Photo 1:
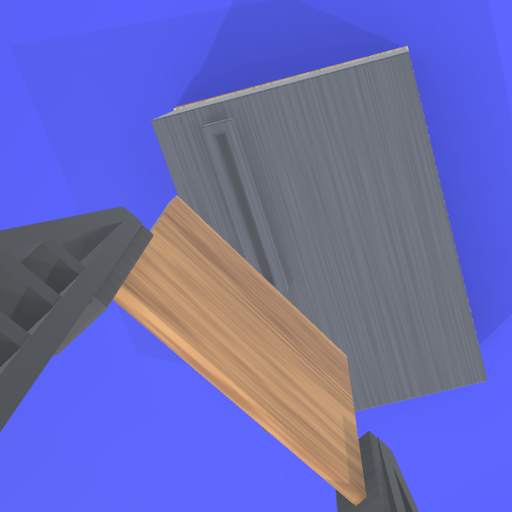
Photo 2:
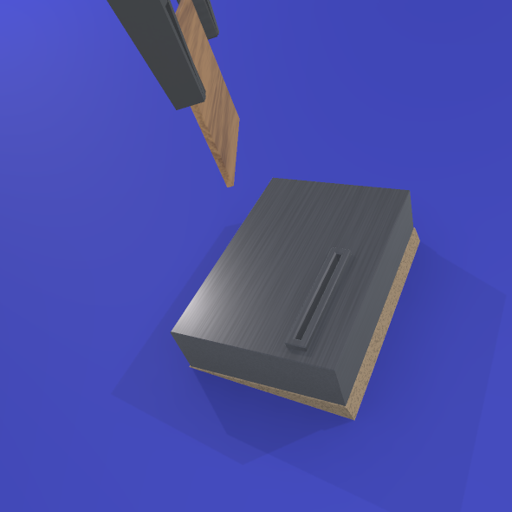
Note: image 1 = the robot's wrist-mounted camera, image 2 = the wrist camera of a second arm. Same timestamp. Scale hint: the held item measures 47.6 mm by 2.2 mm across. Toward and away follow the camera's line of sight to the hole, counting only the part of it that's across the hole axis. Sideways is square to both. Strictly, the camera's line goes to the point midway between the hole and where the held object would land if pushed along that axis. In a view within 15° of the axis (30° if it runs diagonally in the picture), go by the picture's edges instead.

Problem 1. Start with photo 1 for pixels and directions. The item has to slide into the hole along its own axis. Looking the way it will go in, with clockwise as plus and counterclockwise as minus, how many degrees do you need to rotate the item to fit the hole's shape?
+27°
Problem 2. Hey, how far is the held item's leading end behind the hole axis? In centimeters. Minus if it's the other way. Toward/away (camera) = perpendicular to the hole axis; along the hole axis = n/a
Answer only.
-1.29
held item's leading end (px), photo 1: (262, 282)
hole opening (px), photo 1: (245, 213)
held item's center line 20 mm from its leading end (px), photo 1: (257, 324)
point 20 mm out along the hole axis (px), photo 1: (231, 231)
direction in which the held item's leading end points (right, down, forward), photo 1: [-0.12, -0.33, 0.94]
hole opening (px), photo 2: (319, 293)
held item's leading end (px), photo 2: (234, 150)
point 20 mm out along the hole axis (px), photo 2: (310, 260)
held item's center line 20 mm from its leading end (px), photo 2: (211, 98)
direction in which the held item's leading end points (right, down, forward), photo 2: [0.28, 0.74, 0.62]
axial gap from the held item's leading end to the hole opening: 7.21 cm
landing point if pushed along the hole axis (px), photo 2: (282, 286)
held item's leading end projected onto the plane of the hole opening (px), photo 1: (302, 198)
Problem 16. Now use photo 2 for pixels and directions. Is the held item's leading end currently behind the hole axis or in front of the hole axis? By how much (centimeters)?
1.03 cm behind
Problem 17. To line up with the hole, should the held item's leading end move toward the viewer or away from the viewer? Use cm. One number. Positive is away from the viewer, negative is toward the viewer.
-1.03
